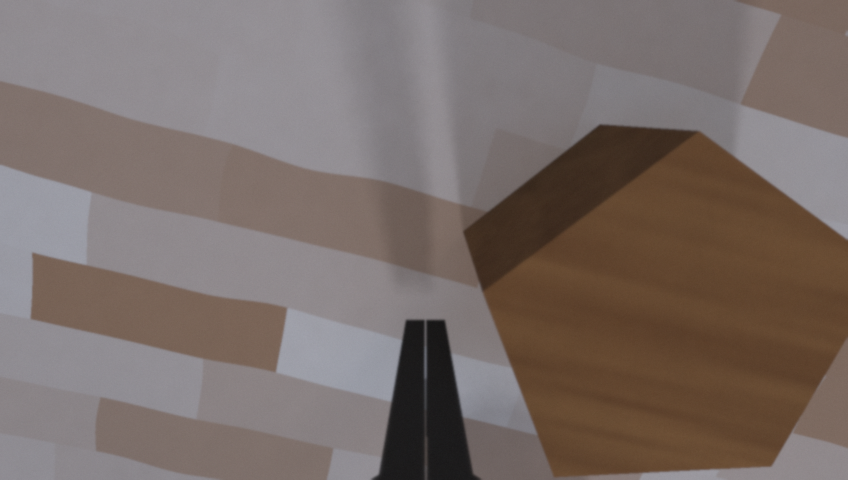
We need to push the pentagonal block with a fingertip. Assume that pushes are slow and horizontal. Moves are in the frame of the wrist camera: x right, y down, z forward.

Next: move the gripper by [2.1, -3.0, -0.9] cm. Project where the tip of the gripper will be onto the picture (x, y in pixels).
[507, 248]

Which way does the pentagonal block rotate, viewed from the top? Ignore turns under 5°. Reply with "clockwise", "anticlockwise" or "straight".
clockwise
